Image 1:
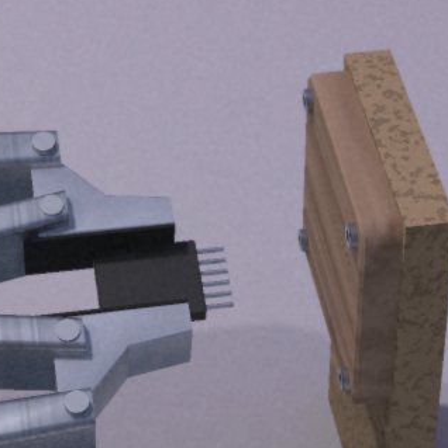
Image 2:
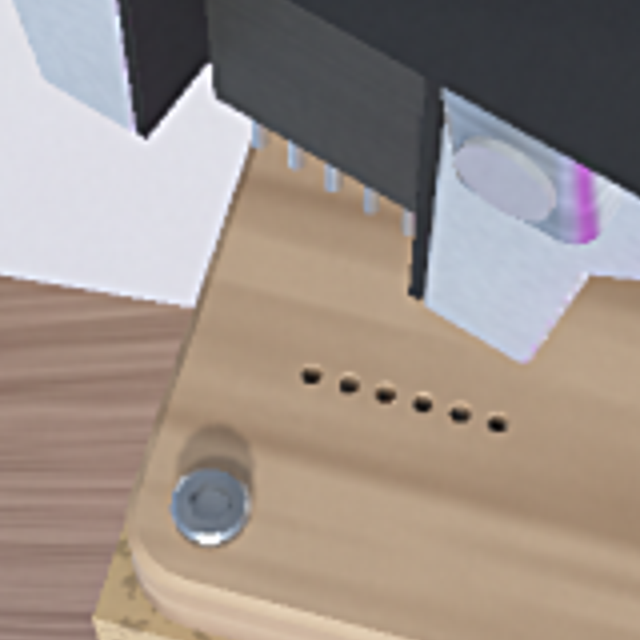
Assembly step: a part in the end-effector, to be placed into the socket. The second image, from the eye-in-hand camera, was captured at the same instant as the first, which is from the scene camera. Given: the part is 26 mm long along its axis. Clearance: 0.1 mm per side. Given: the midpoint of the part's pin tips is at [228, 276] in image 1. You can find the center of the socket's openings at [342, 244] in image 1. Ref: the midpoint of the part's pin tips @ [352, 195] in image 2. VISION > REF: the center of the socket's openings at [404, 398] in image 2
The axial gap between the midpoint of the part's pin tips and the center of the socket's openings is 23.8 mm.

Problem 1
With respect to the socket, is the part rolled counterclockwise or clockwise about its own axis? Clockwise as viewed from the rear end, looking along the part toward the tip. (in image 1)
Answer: Clockwise
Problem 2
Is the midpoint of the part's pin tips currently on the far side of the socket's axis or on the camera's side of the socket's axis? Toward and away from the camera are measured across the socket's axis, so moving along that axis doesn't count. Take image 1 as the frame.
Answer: Camera's side
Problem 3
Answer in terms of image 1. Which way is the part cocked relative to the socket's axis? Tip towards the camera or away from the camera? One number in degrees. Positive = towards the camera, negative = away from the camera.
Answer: 0
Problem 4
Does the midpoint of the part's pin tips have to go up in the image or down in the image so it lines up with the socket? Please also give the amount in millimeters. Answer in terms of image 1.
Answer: Up, 4 mm
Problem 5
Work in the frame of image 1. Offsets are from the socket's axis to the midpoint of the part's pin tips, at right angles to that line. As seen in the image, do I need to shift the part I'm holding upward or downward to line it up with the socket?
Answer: upward
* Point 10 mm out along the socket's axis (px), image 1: [293, 249]
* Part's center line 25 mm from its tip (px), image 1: [101, 290]
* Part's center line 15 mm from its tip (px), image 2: [357, 58]
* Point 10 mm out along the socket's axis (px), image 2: [410, 335]
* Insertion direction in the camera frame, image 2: [-0.03, 0.48, 0.88]
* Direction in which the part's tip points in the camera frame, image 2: [-0.03, 0.48, 0.88]
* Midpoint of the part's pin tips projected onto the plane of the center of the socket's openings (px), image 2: [347, 363]
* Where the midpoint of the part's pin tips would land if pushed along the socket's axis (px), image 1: [346, 263]
